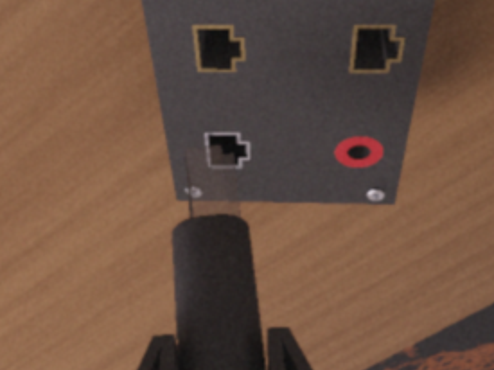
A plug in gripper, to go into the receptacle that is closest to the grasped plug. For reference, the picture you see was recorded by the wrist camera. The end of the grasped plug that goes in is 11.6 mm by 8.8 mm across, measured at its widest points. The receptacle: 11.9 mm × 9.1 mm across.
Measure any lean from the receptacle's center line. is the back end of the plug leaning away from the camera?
yes
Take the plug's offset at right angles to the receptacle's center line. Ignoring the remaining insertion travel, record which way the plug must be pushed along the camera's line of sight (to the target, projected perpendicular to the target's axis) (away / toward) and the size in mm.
Toward, 3.2 mm
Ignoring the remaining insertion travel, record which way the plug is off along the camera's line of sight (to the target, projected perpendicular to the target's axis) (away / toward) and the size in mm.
Away, 3.2 mm
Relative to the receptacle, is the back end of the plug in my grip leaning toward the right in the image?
Yes
